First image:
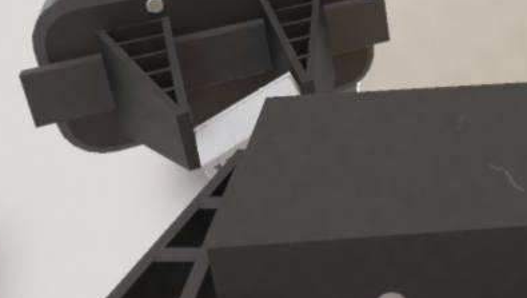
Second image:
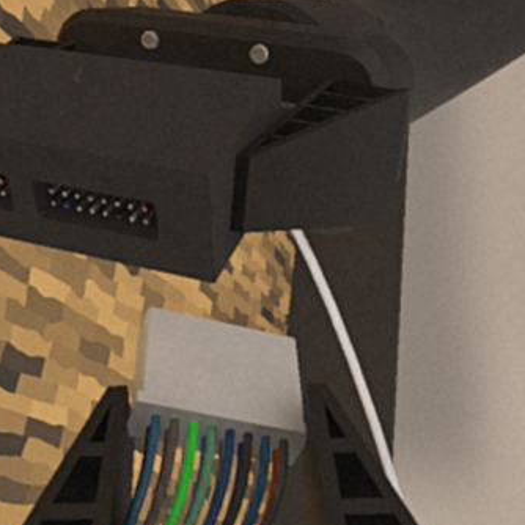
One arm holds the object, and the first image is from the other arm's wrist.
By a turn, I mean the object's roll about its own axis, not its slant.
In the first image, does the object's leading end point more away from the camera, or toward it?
Toward
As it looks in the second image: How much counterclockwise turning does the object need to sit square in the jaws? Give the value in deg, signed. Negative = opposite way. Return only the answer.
18.9
